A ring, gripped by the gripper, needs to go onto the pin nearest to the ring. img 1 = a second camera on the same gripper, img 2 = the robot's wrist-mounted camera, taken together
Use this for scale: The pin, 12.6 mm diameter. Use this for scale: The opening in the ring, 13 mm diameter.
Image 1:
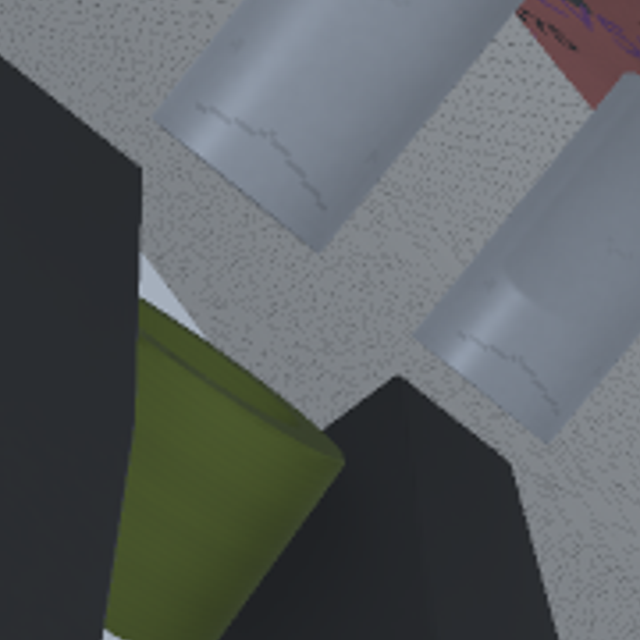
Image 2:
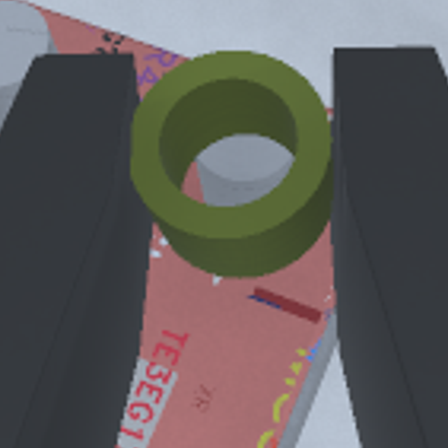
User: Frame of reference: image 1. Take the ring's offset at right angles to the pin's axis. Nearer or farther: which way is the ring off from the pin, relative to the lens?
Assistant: Nearer
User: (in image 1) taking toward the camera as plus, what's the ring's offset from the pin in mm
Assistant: +10 mm
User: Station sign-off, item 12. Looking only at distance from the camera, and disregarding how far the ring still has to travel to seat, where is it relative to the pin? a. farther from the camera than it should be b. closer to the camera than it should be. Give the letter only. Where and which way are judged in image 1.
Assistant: b
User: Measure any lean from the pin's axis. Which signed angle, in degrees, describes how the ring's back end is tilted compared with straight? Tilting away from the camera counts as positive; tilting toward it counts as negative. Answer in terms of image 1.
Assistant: +1.8°
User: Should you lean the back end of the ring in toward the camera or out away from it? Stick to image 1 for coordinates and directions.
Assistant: toward
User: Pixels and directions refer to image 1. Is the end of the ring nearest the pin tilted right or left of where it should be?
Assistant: left
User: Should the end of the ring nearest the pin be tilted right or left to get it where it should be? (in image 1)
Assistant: right
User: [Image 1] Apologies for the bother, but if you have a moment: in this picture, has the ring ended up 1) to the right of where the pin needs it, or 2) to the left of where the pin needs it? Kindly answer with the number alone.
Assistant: 1
